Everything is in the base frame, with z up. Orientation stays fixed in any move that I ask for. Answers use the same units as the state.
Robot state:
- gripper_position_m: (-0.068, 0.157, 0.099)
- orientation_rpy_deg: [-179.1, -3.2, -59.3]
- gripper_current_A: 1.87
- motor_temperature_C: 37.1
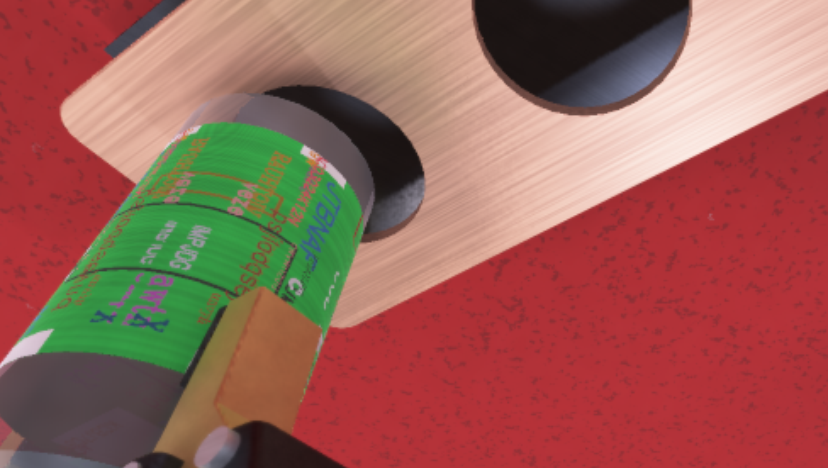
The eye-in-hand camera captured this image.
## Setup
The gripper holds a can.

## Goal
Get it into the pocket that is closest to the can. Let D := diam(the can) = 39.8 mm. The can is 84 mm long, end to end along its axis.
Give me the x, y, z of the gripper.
(-0.068, 0.157, 0.099)
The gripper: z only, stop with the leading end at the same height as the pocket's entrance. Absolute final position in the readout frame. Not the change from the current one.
(-0.068, 0.157, 0.094)
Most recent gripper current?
1.87 A
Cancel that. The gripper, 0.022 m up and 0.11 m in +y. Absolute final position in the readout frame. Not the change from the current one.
(-0.068, 0.267, 0.121)
